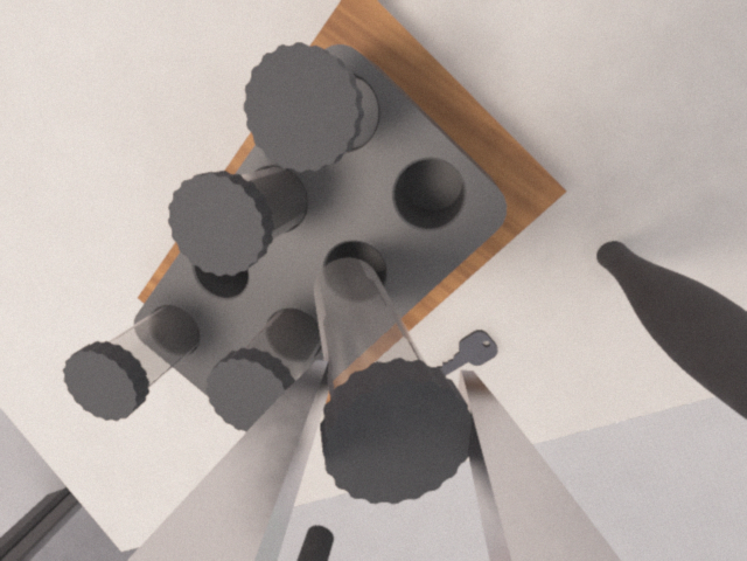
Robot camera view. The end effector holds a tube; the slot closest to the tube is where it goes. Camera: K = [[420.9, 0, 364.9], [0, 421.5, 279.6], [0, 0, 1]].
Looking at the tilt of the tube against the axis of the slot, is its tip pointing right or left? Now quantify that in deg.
left, 21°
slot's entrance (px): [354, 272]
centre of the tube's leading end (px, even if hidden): [346, 288]
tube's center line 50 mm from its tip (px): [369, 353]
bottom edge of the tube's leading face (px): [347, 314]
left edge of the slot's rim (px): [324, 270]
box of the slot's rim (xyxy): [324, 242, 385, 301]
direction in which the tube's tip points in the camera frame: [-0.17, -0.36, 0.92]
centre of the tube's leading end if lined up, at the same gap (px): [346, 284]
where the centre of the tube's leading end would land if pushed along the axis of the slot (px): [354, 276]
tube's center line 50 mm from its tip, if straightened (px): [305, 351]
